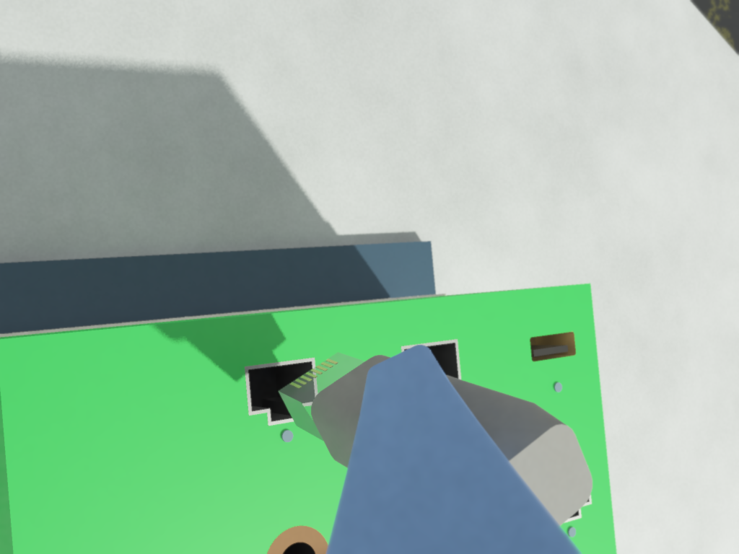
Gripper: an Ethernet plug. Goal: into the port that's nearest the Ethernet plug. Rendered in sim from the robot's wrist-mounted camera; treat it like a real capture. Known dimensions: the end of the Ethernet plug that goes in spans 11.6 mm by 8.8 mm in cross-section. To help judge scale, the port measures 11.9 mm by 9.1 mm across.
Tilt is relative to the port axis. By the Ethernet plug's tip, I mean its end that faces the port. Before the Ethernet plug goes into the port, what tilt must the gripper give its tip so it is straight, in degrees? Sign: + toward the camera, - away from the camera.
+2°
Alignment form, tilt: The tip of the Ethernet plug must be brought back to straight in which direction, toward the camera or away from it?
The tip must be brought back 2° toward the camera.
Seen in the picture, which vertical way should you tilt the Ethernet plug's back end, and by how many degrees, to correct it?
Up, 9°
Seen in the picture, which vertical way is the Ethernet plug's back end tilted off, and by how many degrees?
Down, 9°
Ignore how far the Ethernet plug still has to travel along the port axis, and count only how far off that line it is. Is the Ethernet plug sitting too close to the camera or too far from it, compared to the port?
Too far
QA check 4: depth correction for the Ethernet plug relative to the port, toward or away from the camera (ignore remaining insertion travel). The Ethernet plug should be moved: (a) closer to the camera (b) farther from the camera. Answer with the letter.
a
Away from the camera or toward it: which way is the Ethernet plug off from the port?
away
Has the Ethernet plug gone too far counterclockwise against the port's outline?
Yes
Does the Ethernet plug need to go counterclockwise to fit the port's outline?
No
